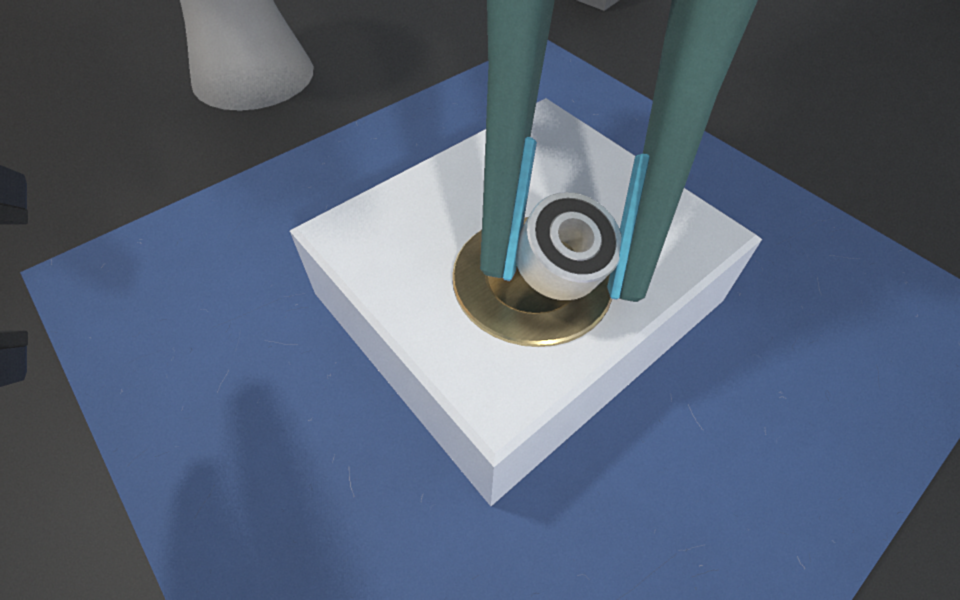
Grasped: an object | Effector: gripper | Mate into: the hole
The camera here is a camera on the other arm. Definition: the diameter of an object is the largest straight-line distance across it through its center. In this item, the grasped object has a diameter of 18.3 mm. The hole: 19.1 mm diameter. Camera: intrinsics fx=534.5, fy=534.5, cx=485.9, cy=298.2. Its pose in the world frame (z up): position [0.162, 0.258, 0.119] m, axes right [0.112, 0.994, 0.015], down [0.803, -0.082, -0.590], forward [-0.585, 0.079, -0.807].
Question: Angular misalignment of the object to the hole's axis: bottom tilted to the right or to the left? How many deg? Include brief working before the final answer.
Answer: Bottom at (559, 256)
10 mm back along its center line: (578, 232)
If it were straight, that would be at (566, 220)
The difference has a component of 13.7 px to the right
At about 5.63 px/mm, that's 13.7 / 5.63 = 2.4 mm
Its top leans asin(2.4 / 10) = 14° that way, so its bottom points to the left
Answer: 14° left
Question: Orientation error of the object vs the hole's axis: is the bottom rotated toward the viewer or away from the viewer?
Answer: Away
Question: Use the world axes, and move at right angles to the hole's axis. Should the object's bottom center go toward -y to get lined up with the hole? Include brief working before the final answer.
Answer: Move to the right ≈ -4.6 mm, along [0.30, 0.95, 0.00]
Move away from the viewer ≈ 1.6 mm, along [-0.95, 0.30, 0.00]
y: -4.6 × 0.95 + 1.6 × 0.3 = -3.9 mm
Answer: Yes
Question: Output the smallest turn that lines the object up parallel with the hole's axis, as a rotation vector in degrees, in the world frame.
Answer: [10, -16, 0]
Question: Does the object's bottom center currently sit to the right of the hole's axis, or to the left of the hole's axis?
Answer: Right
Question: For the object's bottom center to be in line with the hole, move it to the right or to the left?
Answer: Left
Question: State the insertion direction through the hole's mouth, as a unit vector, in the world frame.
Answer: [0.00, 0.00, -1.00]
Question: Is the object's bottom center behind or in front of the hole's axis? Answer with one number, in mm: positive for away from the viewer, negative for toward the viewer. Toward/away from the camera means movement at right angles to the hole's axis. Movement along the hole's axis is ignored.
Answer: -1.6
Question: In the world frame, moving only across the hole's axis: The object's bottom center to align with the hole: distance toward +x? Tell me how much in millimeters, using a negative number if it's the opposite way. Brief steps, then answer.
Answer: Move to the right ≈ -4.6 mm, along [0.30, 0.95, 0.00]
Move away from the viewer ≈ 1.6 mm, along [-0.95, 0.30, 0.00]
x: -4.6 × 0.3 + 1.6 × -0.95 = -2.9 mm
Answer: -2.9
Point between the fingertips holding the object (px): (560, 284)
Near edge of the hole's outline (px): (526, 310)
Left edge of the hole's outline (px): (489, 266)
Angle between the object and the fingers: 53°
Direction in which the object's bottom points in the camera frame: [-0.21, 0.36, 0.91]
